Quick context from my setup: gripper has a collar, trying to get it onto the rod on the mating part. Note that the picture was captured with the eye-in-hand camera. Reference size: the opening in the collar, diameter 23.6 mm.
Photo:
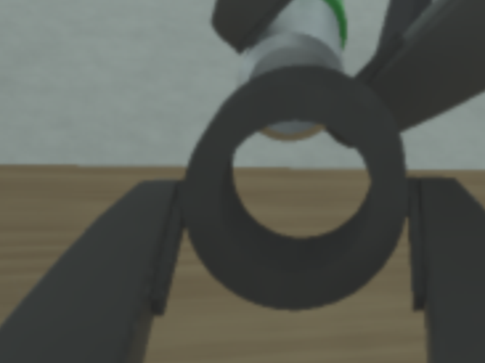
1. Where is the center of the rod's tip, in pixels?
(291, 89)
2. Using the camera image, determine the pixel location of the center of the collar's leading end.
(302, 167)
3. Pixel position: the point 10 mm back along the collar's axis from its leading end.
(297, 189)
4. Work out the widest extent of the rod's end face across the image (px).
89 px
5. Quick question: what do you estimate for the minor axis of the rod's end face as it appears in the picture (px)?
86 px
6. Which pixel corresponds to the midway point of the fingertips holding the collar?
(299, 185)
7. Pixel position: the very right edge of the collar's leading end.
(405, 174)
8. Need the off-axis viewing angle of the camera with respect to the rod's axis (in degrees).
13°
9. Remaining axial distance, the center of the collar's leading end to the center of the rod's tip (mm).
Can't tell exactly from nearly end-on: probably 0 to 11 mm. A look from the side would help.
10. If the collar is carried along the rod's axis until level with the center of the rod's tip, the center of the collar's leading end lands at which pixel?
(303, 164)
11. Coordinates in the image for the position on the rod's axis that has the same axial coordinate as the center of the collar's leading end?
(290, 91)
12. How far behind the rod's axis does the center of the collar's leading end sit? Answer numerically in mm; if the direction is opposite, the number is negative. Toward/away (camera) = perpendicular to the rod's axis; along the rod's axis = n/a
+12.7
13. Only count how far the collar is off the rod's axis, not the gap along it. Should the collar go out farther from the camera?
No
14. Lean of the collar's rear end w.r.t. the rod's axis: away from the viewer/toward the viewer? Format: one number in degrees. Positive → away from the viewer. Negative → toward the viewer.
+1
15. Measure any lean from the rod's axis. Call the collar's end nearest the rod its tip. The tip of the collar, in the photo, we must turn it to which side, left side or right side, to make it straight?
left
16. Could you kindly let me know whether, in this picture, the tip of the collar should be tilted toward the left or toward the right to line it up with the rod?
The tip should be tilted toward the left.
